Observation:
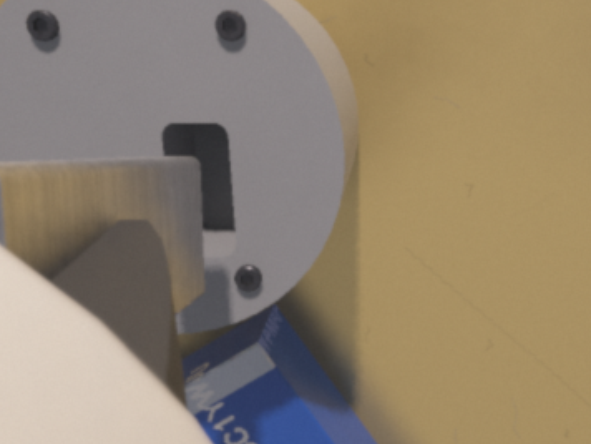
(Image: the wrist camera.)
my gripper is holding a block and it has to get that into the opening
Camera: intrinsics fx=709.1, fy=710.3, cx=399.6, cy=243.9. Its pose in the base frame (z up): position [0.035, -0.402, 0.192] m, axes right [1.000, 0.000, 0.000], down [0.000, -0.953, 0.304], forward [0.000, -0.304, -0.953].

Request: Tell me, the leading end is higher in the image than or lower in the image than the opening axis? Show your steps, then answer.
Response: Leading end at (173, 227), opening at (199, 191)
Gap along the axis ≈ 18.8 mm
Pushed straight in, it lands at (201, 201)
Its miss has a component of 10.3 px toward the bottom of the picture
Scale that way ≈ 4.77 px/mm
Offset = 10.3 / 4.77 = 2.2 mm
Answer: lower
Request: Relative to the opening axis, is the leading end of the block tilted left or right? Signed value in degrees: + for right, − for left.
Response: 0
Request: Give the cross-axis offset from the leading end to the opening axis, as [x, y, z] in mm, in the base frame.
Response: [0.0, 2.2, 0.0]
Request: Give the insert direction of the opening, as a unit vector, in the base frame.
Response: [0.00, 0.00, -1.00]
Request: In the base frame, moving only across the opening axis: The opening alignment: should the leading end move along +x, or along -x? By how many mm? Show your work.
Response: Move right ≈ 0.0 mm, along [1.00, 0.00, 0.00]
Move toward the bottom of the picture ≈ -2.2 mm, along [0.00, -1.00, 0.00]
x: 0.0 × 1.0 + -2.2 × 0.0 = 0.0 mm
Answer: 0.0 mm
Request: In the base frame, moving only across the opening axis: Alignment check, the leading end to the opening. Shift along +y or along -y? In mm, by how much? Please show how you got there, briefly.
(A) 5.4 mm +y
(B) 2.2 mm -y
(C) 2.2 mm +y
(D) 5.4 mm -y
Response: Move right ≈ 0.0 mm, along [1.00, 0.00, 0.00]
Move toward the bottom of the picture ≈ -2.2 mm, along [0.00, -1.00, 0.00]
y: 0.0 × 0.0 + -2.2 × -1.0 = 2.2 mm
Answer: C
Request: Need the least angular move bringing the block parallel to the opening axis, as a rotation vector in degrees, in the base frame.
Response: [10, 0, 0]
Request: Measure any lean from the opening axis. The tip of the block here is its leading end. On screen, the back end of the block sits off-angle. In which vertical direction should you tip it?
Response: Down
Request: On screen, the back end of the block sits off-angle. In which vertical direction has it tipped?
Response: Up
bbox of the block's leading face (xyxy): [139, 156, 205, 297]
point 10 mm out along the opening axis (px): (185, 203)
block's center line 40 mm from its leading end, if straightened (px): (76, 317)
